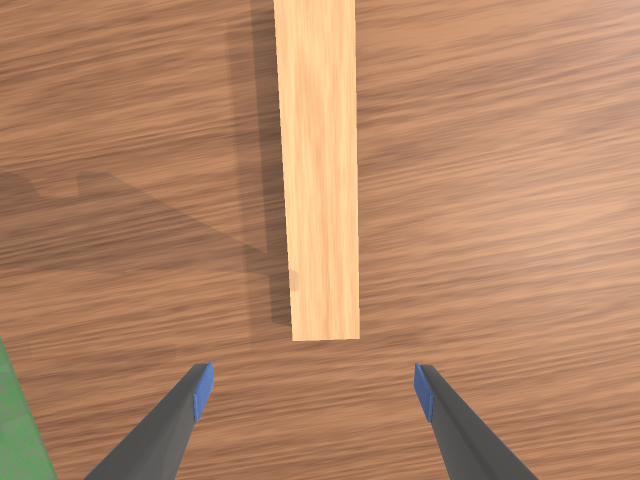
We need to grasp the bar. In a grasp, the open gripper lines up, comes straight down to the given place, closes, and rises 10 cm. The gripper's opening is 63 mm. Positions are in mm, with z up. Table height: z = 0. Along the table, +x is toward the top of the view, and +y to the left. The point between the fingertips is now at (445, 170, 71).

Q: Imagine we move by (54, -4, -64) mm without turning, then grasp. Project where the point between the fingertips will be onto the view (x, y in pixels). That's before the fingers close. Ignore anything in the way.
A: (324, 182)

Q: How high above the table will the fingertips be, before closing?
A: 7 mm

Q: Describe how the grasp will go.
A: It's held firmly, and lifts cleanly.
